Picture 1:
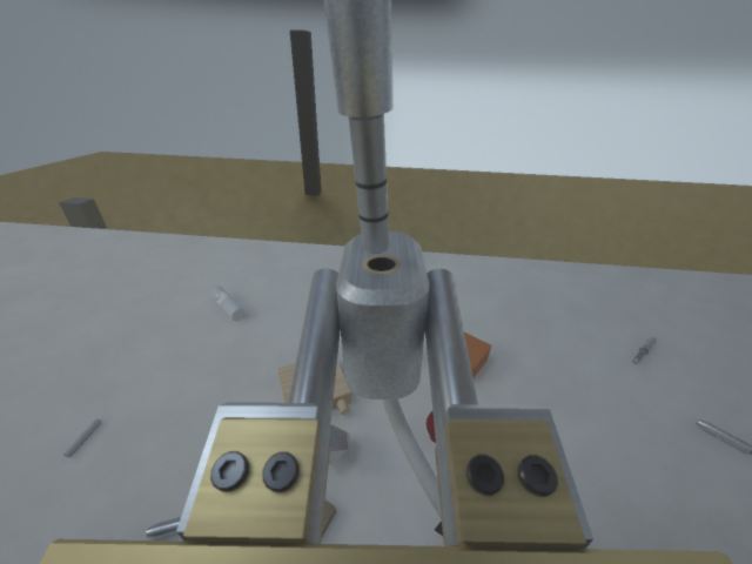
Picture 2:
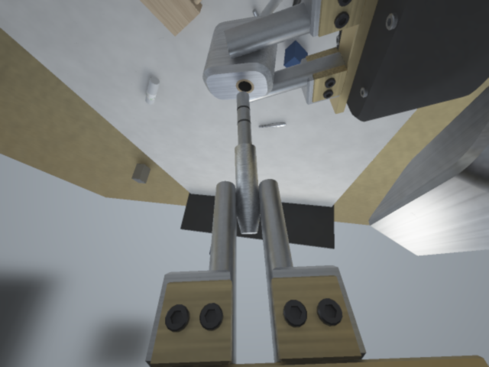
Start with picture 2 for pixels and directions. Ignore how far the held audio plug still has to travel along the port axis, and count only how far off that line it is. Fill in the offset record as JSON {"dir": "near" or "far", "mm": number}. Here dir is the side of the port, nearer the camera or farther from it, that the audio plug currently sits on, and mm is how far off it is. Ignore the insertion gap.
{"dir": "far", "mm": 1}
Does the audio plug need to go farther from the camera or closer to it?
Closer to the camera, by 1 mm.
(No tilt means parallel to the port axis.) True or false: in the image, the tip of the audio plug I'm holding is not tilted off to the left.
False
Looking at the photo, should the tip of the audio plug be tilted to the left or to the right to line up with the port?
To the right.
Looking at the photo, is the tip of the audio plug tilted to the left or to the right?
To the left.
